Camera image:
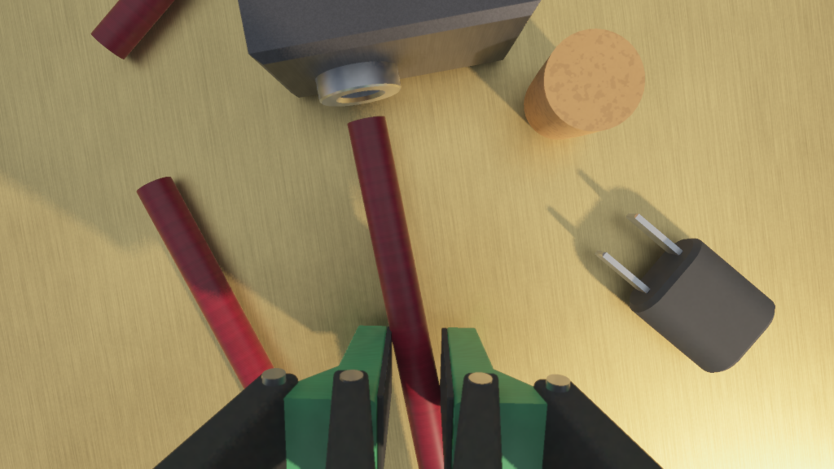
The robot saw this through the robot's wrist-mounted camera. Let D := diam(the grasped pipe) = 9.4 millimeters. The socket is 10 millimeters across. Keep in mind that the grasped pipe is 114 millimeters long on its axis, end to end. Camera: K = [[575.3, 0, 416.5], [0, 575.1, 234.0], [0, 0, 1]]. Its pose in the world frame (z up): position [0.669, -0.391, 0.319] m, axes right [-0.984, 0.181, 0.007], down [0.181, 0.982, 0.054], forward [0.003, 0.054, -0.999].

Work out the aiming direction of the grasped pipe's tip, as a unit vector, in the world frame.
[0.02, -1.00, 0.02]
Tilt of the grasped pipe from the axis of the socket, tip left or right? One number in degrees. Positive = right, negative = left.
-1
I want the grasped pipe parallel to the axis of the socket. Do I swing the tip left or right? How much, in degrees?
Right, 1°
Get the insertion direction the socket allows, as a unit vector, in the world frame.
[0.00, -1.00, 0.00]
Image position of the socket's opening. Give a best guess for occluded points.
(360, 96)
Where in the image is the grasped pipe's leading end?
(366, 120)
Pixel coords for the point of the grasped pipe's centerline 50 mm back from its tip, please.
(407, 321)
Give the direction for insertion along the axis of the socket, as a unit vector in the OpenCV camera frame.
[-0.18, -0.98, -0.05]
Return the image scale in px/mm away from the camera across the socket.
0.8
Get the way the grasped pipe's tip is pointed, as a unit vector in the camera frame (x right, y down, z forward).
[-0.20, -0.98, -0.07]
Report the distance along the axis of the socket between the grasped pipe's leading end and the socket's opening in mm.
6 mm
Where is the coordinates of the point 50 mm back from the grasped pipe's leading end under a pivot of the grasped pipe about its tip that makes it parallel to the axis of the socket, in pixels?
(404, 323)
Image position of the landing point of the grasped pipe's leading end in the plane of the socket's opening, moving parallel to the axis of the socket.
(362, 97)
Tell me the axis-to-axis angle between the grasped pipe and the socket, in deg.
1°
